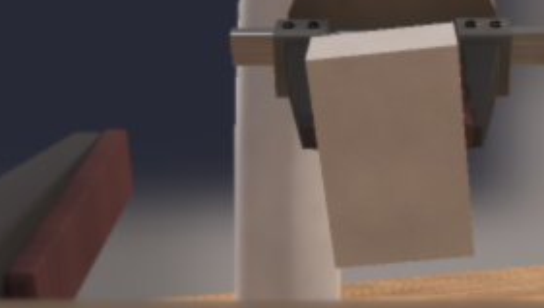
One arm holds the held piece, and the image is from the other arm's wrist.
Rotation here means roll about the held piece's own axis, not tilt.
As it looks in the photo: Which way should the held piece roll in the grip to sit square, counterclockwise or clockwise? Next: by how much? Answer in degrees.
clockwise, 6°
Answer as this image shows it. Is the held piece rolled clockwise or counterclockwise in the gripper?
counterclockwise
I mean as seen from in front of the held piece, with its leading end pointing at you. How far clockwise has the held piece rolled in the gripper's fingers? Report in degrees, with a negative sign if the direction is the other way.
-6
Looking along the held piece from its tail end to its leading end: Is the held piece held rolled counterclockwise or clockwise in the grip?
clockwise
